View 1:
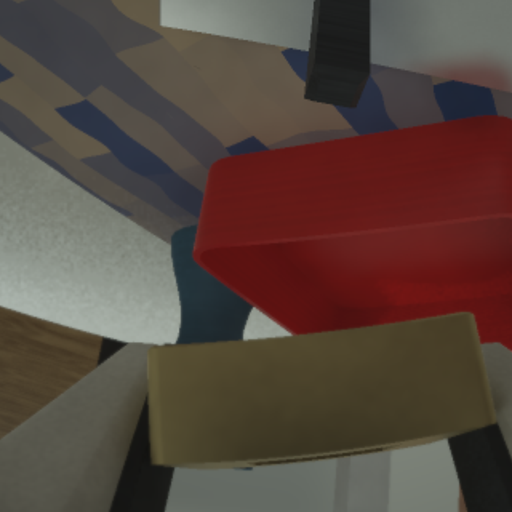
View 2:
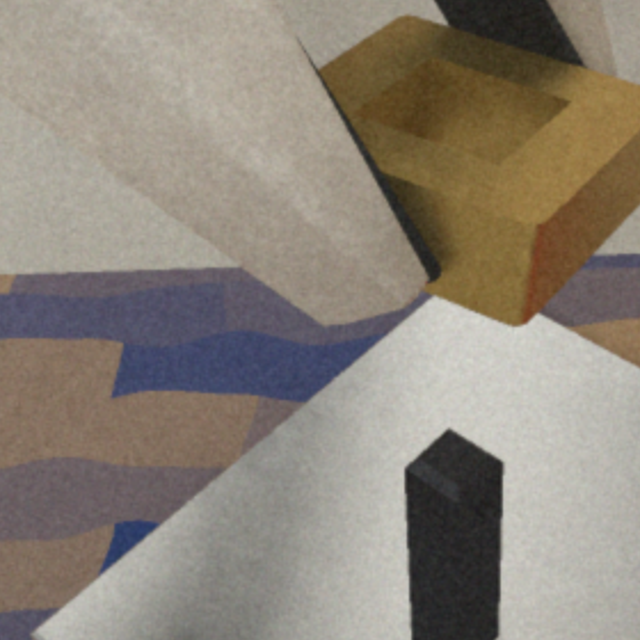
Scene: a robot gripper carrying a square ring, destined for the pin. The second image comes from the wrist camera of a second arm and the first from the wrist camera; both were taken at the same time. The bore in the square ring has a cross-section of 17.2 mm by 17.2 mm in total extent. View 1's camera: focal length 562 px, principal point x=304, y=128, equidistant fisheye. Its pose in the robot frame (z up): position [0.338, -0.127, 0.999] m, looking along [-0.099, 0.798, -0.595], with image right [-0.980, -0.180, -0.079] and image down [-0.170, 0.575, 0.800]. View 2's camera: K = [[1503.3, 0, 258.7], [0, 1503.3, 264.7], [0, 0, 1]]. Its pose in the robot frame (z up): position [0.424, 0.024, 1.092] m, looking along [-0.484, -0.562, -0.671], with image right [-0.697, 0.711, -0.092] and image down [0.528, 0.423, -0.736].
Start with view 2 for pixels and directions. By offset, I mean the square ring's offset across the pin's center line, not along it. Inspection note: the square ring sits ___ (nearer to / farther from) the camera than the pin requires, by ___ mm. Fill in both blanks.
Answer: Nearer to, 1.0 mm
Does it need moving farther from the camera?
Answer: Yes.
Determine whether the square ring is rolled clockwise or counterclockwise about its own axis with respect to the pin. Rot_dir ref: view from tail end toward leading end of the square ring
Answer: counterclockwise
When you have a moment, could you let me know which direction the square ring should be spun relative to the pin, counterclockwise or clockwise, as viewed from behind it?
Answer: Clockwise
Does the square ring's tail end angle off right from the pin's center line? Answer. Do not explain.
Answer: yes
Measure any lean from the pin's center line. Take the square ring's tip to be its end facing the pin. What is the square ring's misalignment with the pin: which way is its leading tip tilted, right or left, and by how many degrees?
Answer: Left, 7 degrees
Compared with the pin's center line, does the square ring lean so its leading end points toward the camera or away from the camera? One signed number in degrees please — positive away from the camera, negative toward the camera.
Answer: -9
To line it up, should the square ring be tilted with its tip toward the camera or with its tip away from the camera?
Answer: Tilt it 9° with its tip away from the camera.
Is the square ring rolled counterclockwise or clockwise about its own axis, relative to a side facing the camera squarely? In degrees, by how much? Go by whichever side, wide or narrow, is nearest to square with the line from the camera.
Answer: clockwise, 25 deg
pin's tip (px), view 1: x=335, y=93
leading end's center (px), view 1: x=310, y=365
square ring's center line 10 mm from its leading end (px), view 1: x=320, y=442
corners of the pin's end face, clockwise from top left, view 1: x=321, y=77, x=358, y=84, x=349, y=107, x=313, y=101
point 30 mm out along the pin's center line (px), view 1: x=325, y=263
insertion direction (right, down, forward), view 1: [0.08, -0.80, 0.59]
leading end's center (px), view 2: x=451, y=204
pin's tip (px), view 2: x=453, y=457
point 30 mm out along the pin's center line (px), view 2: x=452, y=290
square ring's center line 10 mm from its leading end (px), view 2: x=461, y=124
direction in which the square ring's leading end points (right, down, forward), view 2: [-0.04, 0.83, 0.56]
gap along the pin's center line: 44.1 mm
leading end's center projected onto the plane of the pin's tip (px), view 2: x=453, y=463
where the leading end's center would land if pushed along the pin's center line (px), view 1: x=330, y=94
